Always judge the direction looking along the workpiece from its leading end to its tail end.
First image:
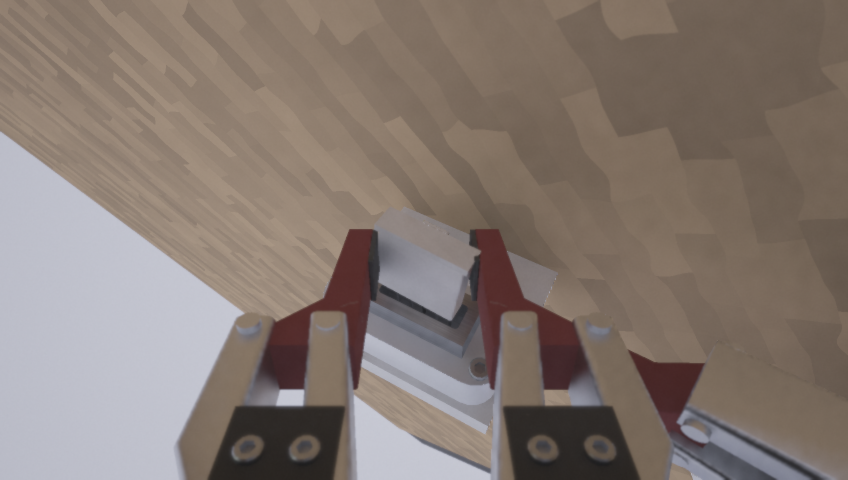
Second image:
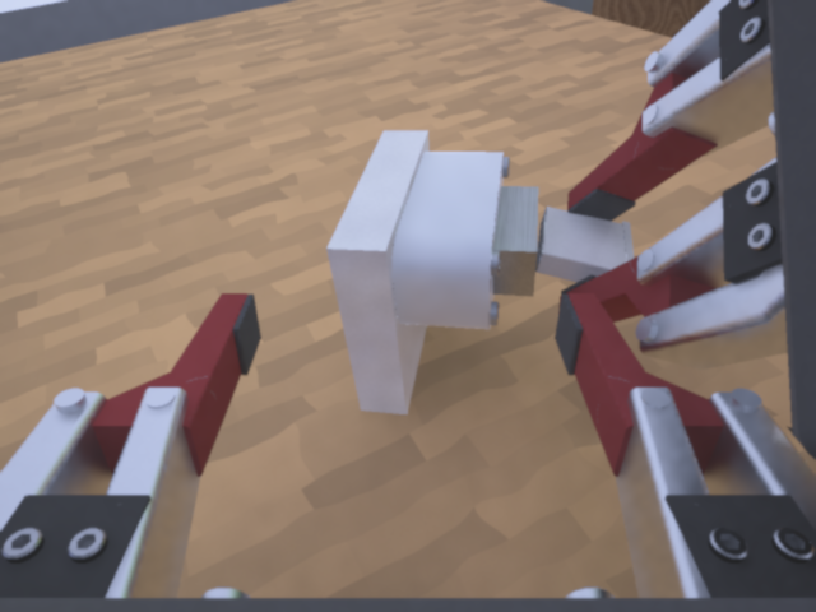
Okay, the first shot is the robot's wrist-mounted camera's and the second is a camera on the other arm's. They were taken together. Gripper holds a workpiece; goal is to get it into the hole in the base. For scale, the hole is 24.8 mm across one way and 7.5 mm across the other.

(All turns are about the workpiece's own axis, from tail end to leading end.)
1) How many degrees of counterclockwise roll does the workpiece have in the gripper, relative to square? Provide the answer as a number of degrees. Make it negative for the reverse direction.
30
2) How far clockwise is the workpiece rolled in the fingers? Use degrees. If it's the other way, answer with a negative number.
-30
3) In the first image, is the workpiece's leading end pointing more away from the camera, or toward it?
away
